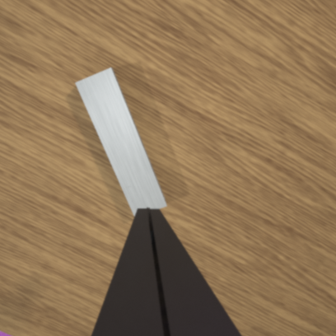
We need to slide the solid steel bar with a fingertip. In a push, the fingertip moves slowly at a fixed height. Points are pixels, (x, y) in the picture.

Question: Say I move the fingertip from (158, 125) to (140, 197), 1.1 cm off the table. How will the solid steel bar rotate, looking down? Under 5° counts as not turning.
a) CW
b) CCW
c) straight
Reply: a
